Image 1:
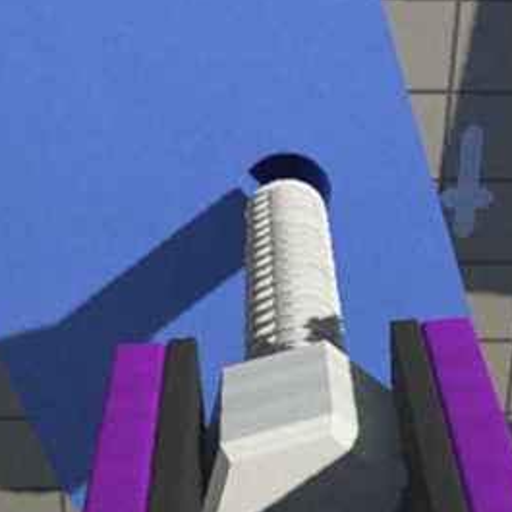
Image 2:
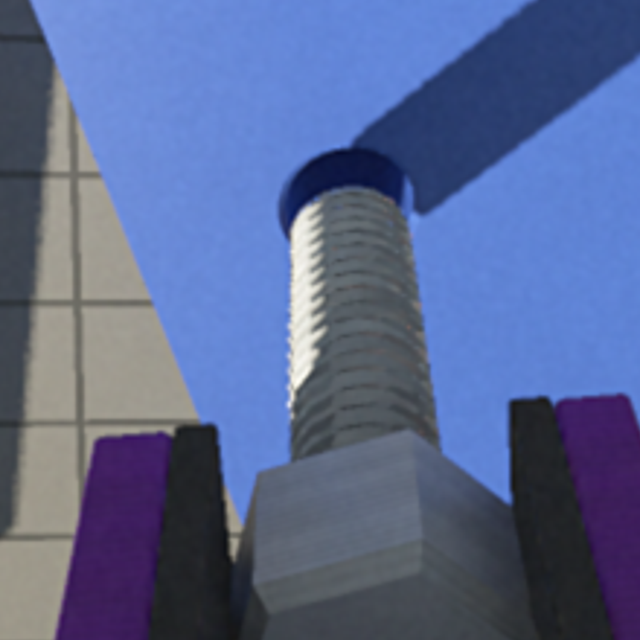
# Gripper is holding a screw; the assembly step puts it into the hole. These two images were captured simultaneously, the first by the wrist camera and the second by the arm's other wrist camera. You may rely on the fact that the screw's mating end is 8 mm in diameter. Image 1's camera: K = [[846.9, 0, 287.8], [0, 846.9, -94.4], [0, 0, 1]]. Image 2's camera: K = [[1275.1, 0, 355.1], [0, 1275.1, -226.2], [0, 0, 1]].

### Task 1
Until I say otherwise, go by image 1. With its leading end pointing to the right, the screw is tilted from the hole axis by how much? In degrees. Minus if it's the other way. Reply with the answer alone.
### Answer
0
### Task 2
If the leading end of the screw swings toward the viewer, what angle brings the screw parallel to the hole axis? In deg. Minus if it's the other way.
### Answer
0
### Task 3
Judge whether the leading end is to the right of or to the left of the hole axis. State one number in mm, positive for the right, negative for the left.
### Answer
0.0
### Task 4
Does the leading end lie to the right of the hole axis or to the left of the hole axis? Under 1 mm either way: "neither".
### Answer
neither
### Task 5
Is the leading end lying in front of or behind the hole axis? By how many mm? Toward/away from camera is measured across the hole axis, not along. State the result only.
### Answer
0.0 mm
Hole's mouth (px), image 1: x=283, y=194
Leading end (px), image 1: x=285, y=213
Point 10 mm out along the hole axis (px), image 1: x=288, y=260
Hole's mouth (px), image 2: x=349, y=208
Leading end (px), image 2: x=351, y=238
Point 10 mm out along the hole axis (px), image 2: x=356, y=308
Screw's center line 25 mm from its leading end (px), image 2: x=373, y=576
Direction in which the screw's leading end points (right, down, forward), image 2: [-0.05, -0.27, 0.96]
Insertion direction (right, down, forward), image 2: [-0.05, -0.27, 0.96]
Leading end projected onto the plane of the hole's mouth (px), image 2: x=349, y=208
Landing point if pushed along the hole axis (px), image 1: x=284, y=193
